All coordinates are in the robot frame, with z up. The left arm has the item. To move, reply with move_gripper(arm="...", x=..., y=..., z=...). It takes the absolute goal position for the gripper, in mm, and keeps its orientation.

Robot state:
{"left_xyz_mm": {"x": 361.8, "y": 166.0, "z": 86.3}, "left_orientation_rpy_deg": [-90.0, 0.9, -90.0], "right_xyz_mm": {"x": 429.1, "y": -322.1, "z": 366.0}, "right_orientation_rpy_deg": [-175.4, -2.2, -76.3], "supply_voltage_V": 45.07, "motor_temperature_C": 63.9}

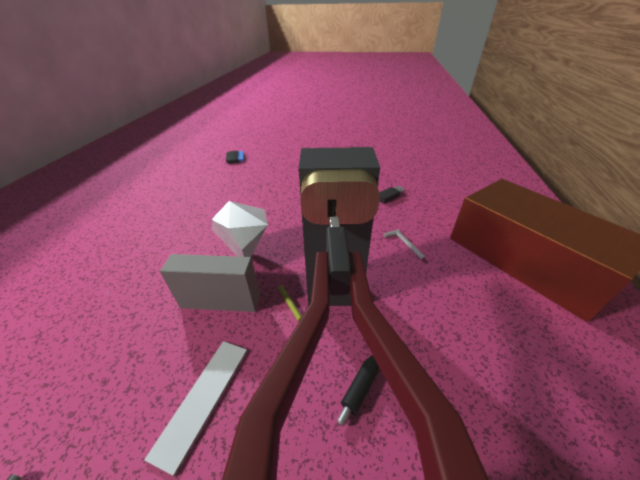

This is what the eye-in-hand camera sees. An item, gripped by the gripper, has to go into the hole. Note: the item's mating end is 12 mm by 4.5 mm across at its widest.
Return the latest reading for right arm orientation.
[-175.4, -2.2, -76.3]
